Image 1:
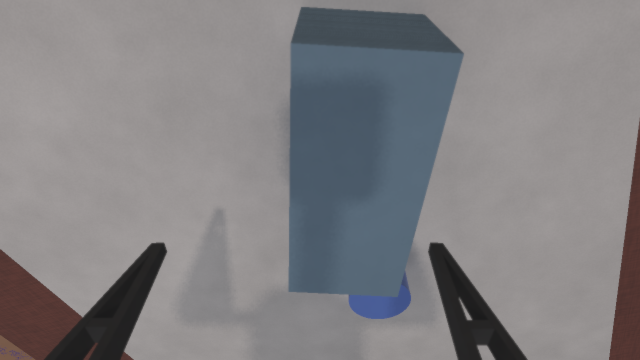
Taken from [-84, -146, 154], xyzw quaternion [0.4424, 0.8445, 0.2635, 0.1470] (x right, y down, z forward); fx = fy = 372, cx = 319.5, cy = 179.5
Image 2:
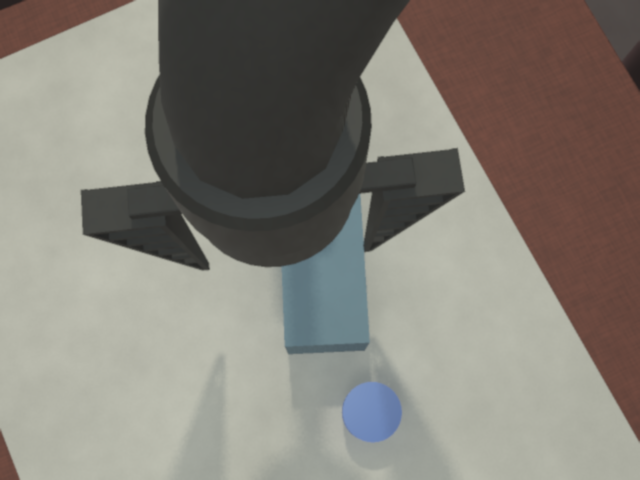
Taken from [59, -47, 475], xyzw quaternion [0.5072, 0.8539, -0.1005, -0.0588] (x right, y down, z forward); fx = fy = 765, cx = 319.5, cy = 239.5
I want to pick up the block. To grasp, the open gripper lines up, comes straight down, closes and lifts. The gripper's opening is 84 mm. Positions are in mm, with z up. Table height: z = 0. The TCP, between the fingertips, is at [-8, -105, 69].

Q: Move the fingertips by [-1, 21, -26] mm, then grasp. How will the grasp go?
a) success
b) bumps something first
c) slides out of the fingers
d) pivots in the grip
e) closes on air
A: a

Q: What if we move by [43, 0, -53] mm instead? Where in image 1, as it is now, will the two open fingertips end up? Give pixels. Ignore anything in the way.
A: [172, 219] and [342, 219]

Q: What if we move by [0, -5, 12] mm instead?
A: [135, 269] and [425, 270]

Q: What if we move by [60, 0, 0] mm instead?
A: [110, 334] and [321, 335]
